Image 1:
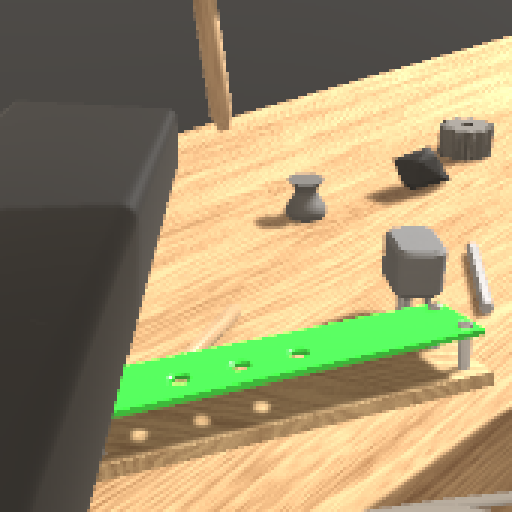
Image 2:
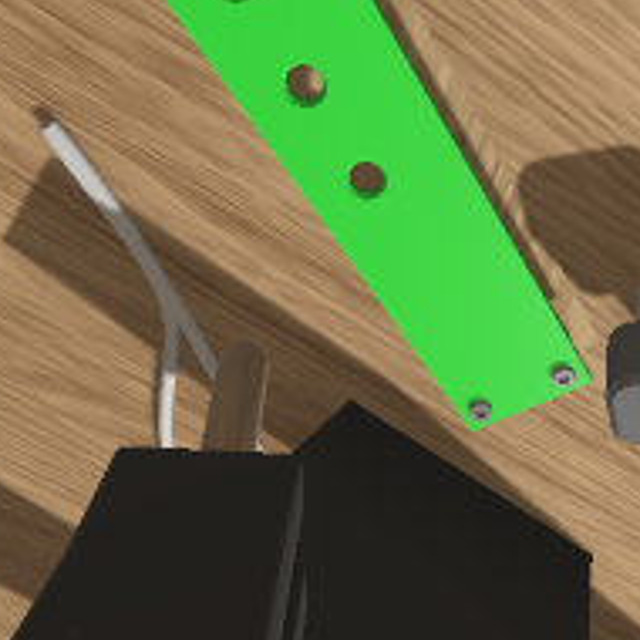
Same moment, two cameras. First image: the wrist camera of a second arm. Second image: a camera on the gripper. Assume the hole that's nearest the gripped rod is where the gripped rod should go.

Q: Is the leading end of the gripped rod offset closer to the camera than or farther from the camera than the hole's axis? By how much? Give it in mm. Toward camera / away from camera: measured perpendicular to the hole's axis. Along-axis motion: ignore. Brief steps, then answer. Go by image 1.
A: Image 1: tip at (223, 129), hole at (239, 365)
Image 2: tip at (246, 348), hole at (303, 85)
Let g be the gap along the axis, d the offset away from image 1's camera, and s the offset to the right in image 1
s ≈ 1.0 mm
In image 1 it looks 76.0 mm out along the axis: 0.91 g + 0.42 d = 76.0
In image 2 it looks -0.4 mm across the axis (right is positive): 0.88 d + 0.48 s = -0.4
Solving: g = 84.0 mm, d = -1.0 mm
So: Closer, 1.0 mm

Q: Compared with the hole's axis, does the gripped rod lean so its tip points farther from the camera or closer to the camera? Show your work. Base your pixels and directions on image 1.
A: If it were straight, the gripped rod would be seen about 81° from end-on
It's seen about 85° from end-on
Its tail end leans 85 - 81 = 4° farther from the camera, so its tip points closer to the camera
So: Closer

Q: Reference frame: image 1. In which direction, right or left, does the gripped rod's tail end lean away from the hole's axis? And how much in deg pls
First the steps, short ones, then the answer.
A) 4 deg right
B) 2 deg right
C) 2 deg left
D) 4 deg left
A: Tip at (223, 129)
30 mm back along its center line: (208, 28)
If it were straight, that would be at (215, 27)
The difference has a component of 7.0 px left
At about 3.28 px/mm, that's 7.0 / 3.28 = 2.1 mm
Its tail end leans asin(2.1 / 30) = 4° that way, so its tip points right
So: D
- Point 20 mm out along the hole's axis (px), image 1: (235, 315)
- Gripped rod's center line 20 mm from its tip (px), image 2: (232, 429)
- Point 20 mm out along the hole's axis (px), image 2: (293, 133)
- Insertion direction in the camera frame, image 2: [0.01, -0.73, 0.68]
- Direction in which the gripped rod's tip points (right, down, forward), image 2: [-0.04, -0.67, 0.74]
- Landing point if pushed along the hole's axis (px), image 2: (300, 91)
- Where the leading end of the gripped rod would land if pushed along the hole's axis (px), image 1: (242, 366)

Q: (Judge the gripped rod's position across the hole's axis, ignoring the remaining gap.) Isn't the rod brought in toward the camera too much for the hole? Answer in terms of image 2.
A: No
